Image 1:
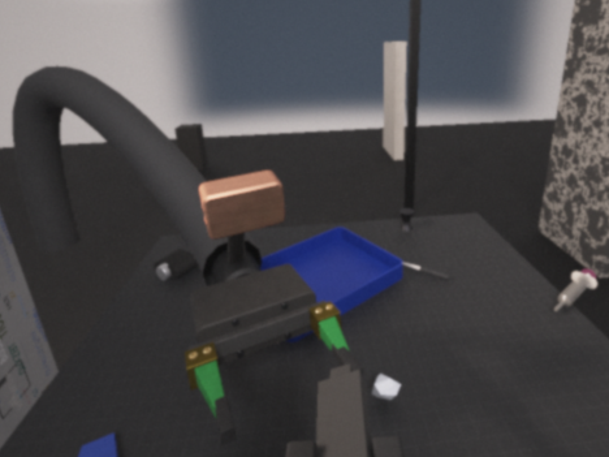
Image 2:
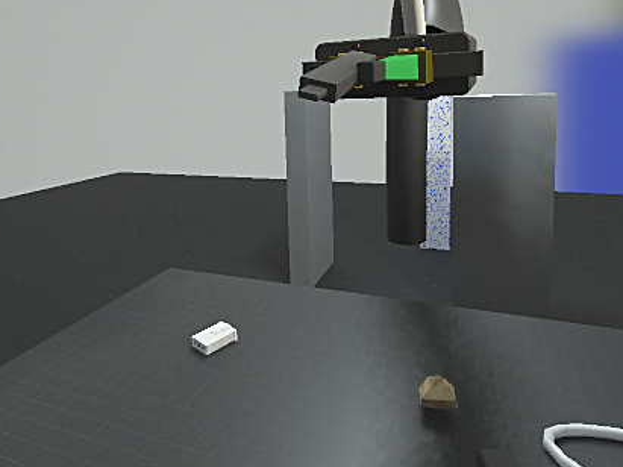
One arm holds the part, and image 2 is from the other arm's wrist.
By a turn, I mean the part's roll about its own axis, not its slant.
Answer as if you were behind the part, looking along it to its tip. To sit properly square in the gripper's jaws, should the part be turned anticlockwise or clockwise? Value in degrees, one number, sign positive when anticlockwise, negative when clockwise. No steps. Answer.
-15
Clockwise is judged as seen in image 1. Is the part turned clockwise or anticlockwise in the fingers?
anticlockwise
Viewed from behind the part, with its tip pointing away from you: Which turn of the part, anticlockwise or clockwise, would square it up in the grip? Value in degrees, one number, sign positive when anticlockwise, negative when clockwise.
-15
